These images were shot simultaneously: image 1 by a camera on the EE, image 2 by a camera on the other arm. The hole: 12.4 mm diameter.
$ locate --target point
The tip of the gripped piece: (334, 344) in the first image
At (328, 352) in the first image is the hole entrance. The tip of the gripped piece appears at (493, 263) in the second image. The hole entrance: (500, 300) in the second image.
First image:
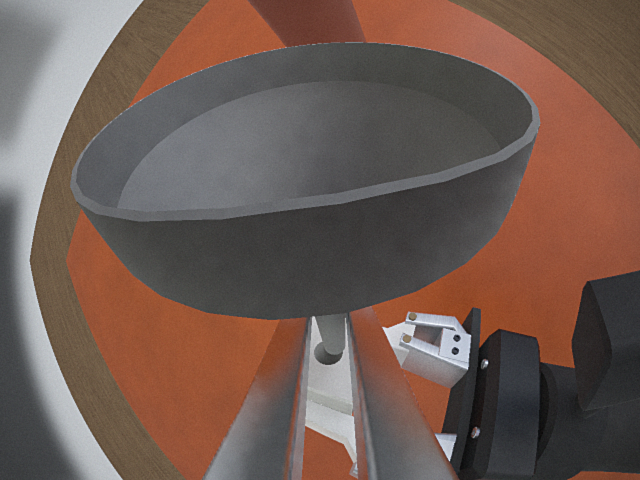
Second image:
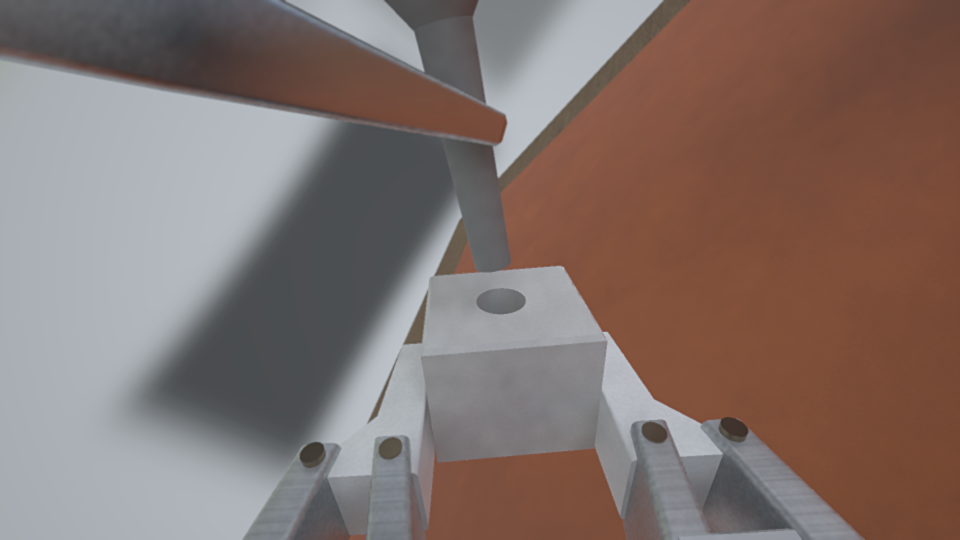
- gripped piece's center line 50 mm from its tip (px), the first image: (322, 267)
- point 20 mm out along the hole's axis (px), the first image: (328, 327)
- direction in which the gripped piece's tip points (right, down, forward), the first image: [0.10, 0.68, 0.72]
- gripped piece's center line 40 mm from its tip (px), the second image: (452, 68)
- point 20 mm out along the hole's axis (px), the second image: (498, 225)
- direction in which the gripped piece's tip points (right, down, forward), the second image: [0.21, 0.88, 0.44]
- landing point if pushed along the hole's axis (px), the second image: (495, 308)
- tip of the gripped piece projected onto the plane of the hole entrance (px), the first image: (334, 358)
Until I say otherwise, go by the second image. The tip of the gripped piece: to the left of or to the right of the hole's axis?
left
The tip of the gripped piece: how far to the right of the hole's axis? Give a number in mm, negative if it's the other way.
-1.5
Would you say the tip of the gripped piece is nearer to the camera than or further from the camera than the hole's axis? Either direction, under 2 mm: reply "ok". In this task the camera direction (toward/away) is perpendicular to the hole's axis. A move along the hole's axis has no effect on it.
nearer
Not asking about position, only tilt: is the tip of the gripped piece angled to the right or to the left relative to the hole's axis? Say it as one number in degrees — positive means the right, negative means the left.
8.4
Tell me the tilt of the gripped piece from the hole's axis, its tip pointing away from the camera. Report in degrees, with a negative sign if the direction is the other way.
-0.3
